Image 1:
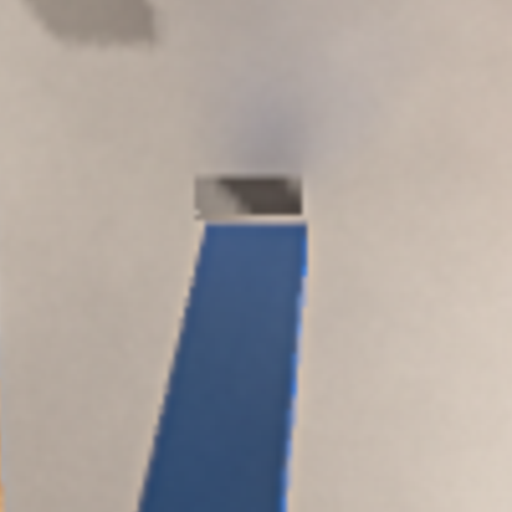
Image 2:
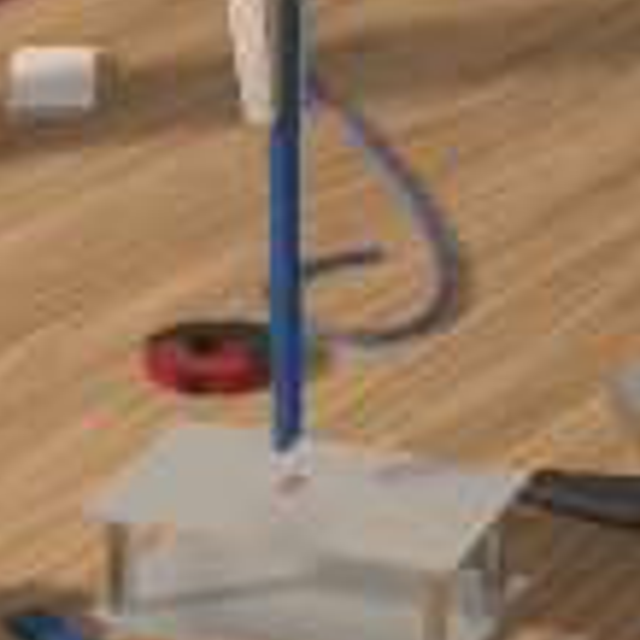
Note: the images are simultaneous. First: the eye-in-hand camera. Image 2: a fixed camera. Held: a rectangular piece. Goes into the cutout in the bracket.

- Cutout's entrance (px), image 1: [248, 199]
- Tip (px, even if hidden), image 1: [257, 236]
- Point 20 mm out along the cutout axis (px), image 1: [234, 272]
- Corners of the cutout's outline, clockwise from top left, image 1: [193, 177], [301, 177], [302, 221], [194, 221]
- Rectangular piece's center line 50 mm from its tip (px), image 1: [217, 484]
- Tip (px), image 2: [288, 444]
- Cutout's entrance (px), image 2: [294, 485]
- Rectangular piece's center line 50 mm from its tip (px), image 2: [284, 190]
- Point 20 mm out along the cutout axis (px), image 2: [292, 386]
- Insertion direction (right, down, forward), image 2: [0.02, 0.94, 0.34]
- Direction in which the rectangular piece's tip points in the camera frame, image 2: [0.02, 0.94, 0.34]
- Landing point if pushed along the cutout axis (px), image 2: [288, 487]
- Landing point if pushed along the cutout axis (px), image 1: [262, 206]

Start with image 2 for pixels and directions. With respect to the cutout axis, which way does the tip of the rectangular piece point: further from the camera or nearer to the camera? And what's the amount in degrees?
0°

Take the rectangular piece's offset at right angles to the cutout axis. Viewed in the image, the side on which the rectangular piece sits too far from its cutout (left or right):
Left

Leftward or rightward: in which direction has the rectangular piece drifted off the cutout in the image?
Leftward

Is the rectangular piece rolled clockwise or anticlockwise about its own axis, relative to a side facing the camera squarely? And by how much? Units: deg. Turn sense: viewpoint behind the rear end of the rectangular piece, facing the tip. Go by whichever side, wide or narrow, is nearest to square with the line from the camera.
Unclear from this view: somewhere between 80° clockwise and 15° clockwise. A closer look or another angle would help.

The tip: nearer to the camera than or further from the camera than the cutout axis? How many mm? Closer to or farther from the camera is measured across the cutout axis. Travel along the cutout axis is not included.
Nearer, 1 mm

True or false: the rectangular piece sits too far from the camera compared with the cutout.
False
